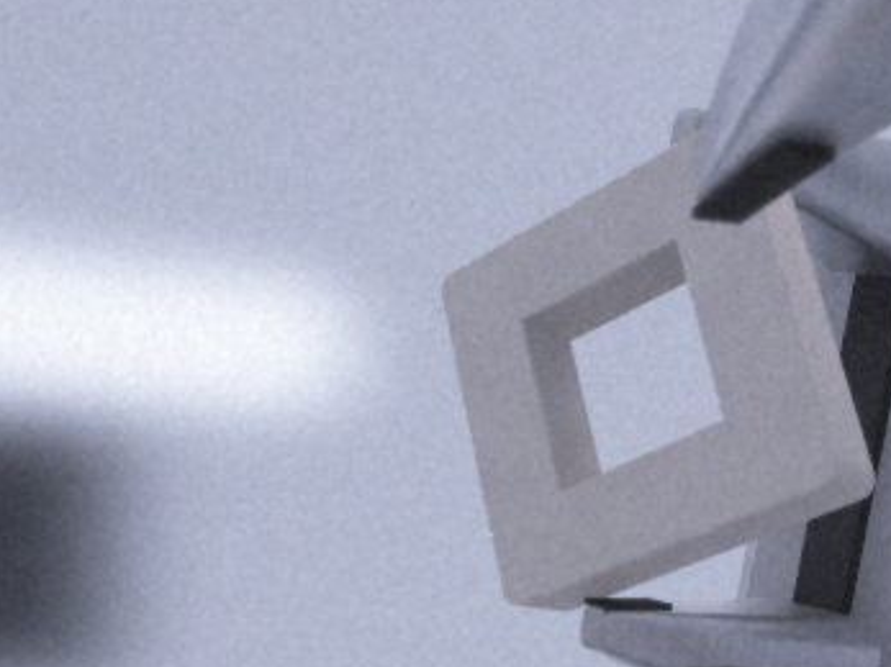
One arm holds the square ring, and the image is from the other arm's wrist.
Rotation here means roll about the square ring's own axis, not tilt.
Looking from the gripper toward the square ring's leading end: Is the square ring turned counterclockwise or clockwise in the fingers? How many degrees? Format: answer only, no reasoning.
Clockwise, 30.1°
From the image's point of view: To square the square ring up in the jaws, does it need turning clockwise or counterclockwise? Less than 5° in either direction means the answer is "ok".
Clockwise
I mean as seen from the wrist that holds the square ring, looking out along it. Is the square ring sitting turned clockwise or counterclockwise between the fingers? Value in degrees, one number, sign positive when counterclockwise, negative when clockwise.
-30.1
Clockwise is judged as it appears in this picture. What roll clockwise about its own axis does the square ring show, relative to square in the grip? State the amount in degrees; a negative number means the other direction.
-30.1
